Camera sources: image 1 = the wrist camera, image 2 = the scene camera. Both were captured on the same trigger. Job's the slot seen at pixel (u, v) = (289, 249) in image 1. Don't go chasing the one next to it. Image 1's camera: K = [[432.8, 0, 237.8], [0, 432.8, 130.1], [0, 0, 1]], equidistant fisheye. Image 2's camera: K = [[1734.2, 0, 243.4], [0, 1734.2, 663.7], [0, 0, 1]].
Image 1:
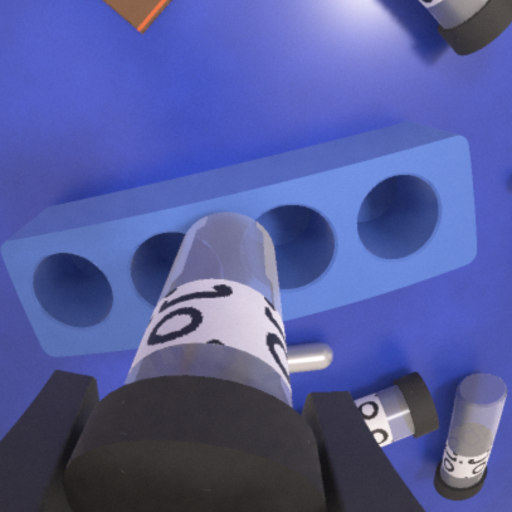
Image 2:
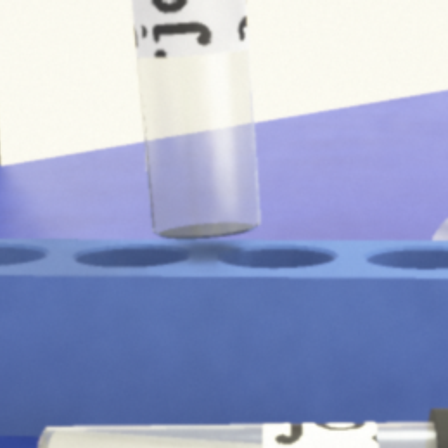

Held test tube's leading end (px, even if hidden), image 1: (227, 255)
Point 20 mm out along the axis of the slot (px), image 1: (300, 278)
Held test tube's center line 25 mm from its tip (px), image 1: (222, 295)
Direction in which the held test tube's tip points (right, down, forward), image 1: [0.03, -0.13, 0.99]
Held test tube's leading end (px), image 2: (206, 230)
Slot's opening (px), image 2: (277, 256)
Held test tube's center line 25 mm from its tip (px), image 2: (198, 128)
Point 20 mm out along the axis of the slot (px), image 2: (276, 174)
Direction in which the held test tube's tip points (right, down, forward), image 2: [0.07, 0.92, 0.39]
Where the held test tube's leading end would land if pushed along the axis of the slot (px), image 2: (207, 251)
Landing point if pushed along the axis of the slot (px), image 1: (227, 248)
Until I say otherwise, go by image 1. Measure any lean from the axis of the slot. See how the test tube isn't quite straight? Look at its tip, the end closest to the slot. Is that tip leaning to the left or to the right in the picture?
Right
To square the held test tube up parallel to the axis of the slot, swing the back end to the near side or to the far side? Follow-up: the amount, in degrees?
1 degree to the far side
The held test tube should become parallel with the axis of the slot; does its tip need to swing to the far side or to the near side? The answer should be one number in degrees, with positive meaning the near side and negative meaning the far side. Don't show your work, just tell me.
1
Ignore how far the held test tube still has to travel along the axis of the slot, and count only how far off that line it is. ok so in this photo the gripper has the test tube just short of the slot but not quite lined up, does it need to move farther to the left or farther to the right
farther to the right
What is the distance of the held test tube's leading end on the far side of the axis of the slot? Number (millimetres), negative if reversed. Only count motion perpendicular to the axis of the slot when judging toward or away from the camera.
-4.6
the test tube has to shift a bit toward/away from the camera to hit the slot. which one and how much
away, 4.6 mm
